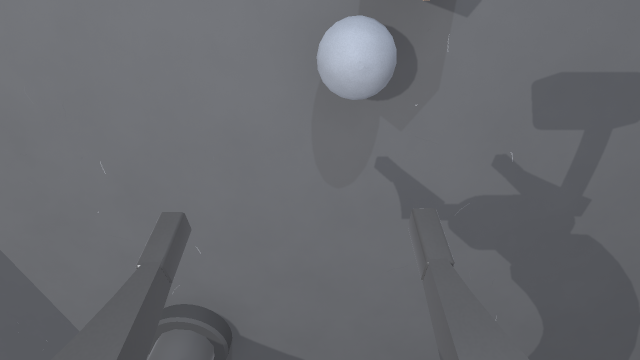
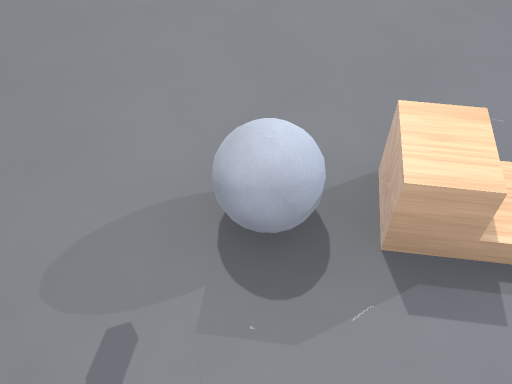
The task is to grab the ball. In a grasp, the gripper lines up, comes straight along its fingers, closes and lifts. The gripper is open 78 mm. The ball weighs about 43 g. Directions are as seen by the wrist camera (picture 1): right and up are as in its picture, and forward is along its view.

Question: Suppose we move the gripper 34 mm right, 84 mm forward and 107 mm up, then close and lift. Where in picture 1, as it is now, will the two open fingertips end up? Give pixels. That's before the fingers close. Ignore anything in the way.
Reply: [299, 26] and [429, 22]

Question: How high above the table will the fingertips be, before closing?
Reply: 34 mm

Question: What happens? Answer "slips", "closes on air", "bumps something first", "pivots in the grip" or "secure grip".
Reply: slips

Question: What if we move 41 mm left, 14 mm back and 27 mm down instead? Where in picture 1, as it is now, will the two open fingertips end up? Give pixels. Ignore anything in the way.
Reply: [40, 313] and [289, 310]

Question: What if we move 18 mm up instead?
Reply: [188, 171] and [409, 167]
